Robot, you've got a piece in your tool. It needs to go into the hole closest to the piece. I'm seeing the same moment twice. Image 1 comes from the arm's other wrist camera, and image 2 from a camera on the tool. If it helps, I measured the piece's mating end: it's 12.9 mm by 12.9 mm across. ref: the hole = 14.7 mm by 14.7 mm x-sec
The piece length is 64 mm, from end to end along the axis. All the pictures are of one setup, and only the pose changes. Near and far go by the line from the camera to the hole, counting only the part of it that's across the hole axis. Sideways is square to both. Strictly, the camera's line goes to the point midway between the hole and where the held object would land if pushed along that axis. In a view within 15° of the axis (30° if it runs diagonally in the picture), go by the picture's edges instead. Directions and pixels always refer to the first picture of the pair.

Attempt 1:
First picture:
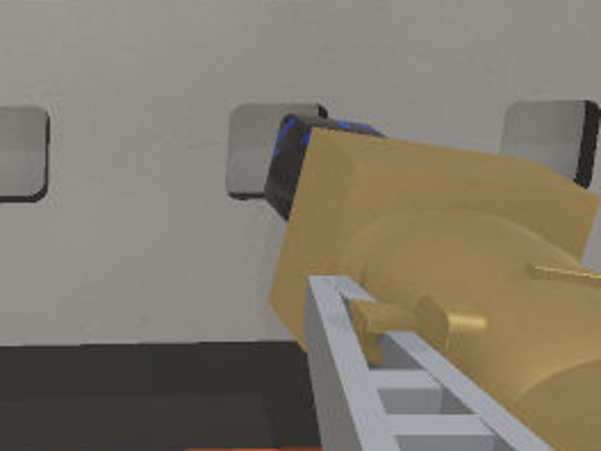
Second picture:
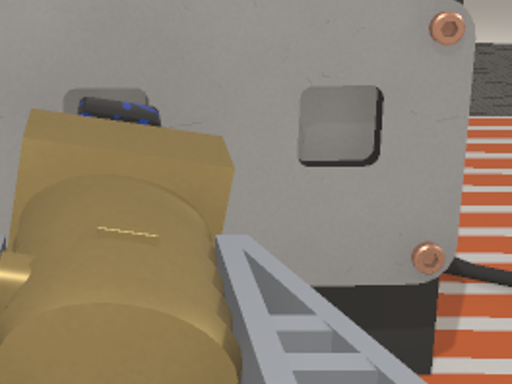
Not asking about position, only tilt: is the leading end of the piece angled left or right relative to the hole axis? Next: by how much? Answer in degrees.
2° right
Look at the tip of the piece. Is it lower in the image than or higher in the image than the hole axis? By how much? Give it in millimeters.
2 mm higher

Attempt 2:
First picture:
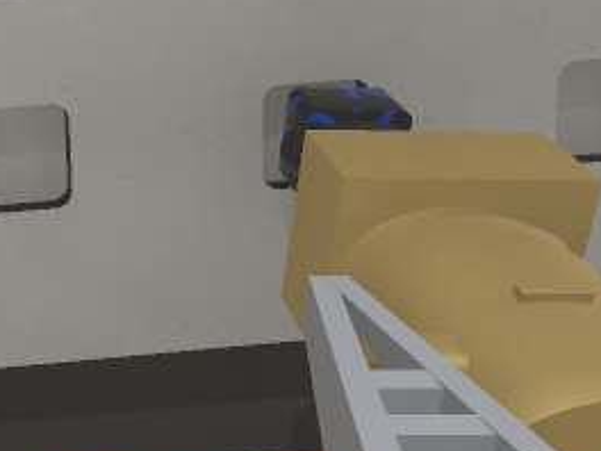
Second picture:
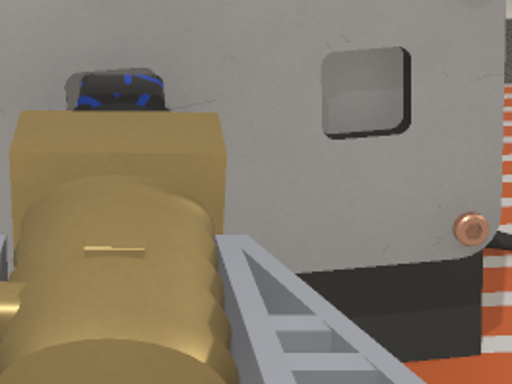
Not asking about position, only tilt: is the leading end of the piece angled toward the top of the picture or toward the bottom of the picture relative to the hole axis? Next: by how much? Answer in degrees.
10° up
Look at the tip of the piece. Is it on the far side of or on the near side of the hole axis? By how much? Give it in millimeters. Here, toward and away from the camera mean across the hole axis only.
1 mm to the far side

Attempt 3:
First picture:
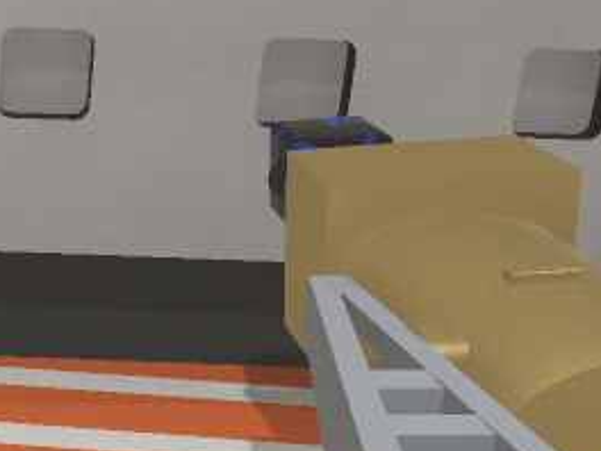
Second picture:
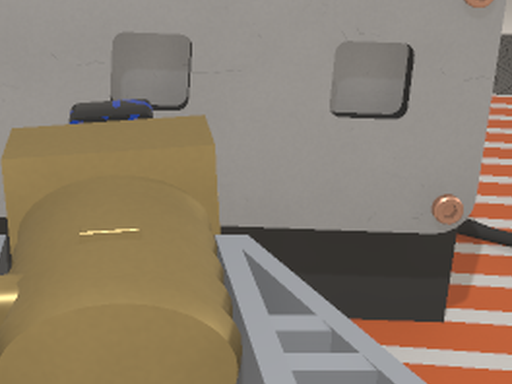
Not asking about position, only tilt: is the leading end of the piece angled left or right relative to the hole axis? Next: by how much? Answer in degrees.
0°
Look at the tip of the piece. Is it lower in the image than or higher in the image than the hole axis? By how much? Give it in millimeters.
5 mm lower
